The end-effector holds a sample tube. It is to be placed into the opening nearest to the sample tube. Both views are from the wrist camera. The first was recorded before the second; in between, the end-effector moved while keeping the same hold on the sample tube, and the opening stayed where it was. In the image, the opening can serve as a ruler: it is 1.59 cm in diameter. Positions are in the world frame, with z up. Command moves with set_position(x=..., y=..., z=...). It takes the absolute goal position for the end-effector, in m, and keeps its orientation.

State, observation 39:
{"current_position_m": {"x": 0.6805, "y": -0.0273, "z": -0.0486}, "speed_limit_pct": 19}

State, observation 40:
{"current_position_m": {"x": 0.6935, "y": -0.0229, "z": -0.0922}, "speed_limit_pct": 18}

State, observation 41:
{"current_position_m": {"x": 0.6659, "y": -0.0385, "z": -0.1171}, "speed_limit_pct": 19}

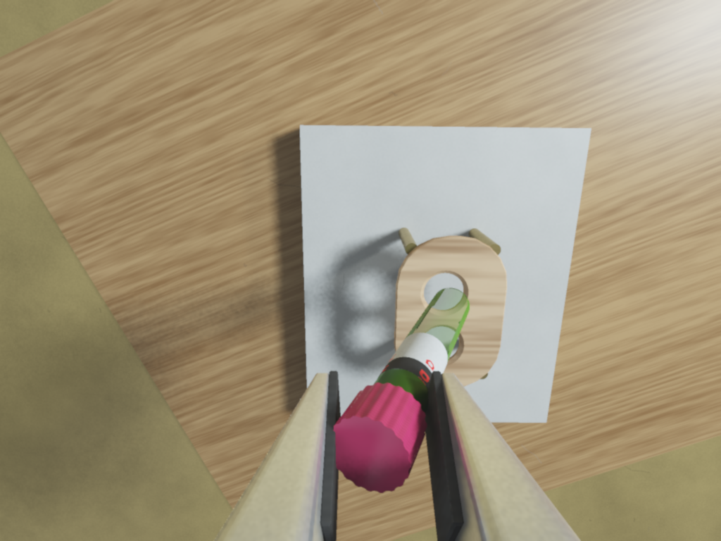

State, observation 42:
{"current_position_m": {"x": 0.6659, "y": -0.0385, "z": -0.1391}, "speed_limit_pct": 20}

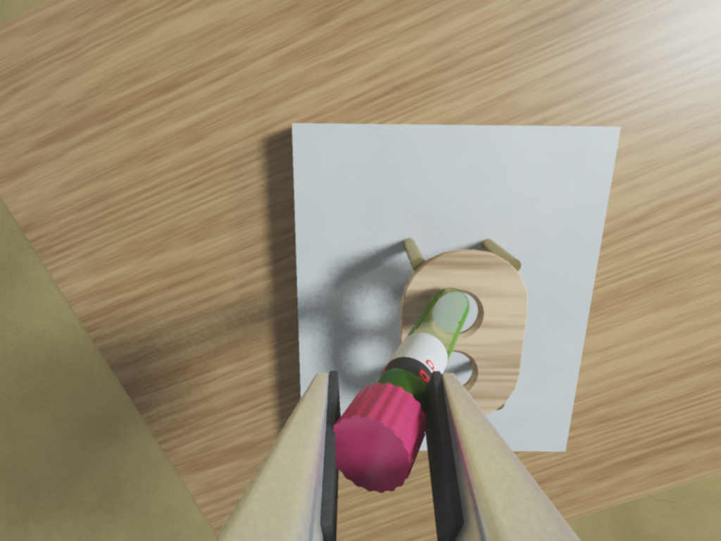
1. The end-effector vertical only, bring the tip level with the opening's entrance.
set_position(x=0.6659, y=-0.0385, z=-0.1426)
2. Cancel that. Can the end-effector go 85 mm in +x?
set_position(x=0.7509, y=-0.0385, z=-0.1391)
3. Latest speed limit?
20%
